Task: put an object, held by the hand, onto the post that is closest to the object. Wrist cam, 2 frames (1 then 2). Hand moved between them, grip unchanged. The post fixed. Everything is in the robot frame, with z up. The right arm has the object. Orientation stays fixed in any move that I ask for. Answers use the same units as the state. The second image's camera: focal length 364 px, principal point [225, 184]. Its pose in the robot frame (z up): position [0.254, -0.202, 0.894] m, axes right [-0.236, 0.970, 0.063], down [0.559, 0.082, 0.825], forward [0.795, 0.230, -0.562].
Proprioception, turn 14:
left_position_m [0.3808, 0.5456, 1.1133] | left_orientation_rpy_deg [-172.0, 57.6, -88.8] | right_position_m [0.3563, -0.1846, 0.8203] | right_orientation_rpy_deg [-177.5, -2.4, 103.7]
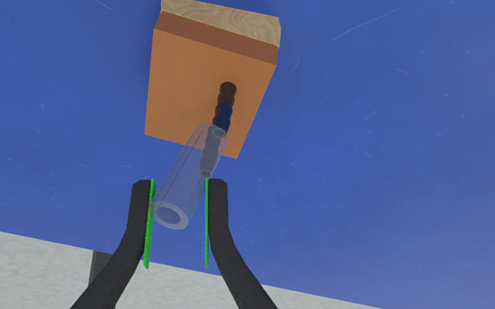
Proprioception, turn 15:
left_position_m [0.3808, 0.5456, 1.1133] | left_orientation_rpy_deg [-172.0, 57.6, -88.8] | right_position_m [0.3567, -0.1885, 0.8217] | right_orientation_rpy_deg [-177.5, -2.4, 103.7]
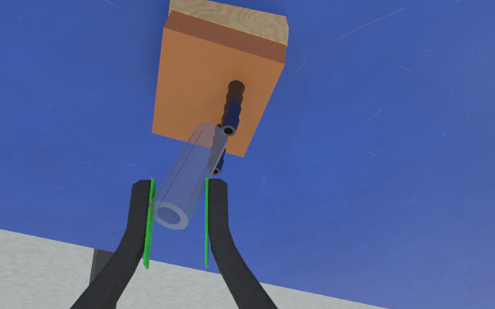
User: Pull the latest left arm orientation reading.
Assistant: [-172.0, 57.6, -88.8]

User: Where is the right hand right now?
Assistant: [0.3567, -0.1885, 0.8217]
